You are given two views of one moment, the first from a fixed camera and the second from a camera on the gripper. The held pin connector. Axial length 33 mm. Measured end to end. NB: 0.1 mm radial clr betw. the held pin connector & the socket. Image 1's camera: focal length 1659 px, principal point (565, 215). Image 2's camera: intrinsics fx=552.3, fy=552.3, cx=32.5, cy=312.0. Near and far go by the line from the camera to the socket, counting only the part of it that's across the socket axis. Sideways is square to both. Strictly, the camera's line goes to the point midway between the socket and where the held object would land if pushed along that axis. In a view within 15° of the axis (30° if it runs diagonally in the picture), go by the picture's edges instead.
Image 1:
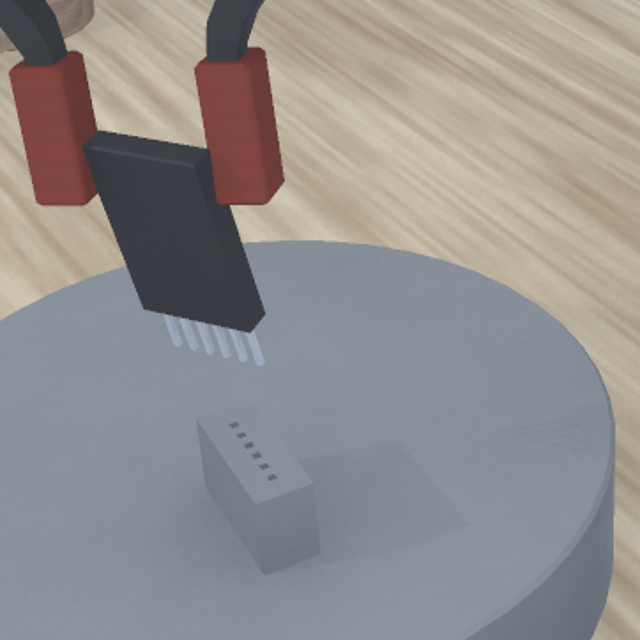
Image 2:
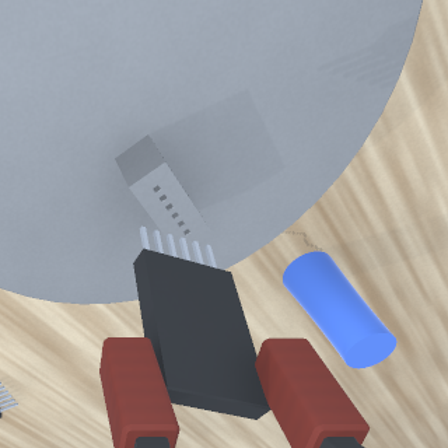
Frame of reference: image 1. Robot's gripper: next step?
Swing the held pin connector's back end 9 degrees right and 6 degrees away from the camera, pivoting on its tip. Twist it 34 degrees clockwise, as seen from its back end. Shift the held pin connector 2.7 mm right and 4.0 mm toward the camera. Then guide it straight in.
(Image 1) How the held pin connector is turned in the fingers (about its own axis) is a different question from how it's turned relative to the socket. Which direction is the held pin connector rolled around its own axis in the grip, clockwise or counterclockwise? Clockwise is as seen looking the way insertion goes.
Clockwise
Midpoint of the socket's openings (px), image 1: (253, 449)
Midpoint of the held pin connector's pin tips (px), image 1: (219, 354)
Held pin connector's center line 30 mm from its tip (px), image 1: (152, 168)
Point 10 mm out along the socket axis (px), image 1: (245, 387)
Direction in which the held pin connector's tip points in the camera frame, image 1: [0.13, 0.78, 0.62]
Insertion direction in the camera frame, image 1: [0.00, 0.86, 0.51]
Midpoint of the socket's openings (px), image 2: (172, 211)
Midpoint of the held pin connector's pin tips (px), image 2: (175, 237)
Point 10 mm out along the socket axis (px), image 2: (189, 240)
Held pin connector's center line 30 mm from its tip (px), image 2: (209, 385)
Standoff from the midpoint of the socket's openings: 12.9 mm
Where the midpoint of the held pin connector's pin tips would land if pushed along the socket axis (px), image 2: (155, 199)
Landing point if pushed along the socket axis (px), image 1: (229, 434)
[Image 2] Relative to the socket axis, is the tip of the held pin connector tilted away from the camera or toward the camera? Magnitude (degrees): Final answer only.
Toward, 4 degrees
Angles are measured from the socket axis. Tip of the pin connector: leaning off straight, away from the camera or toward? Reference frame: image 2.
Toward
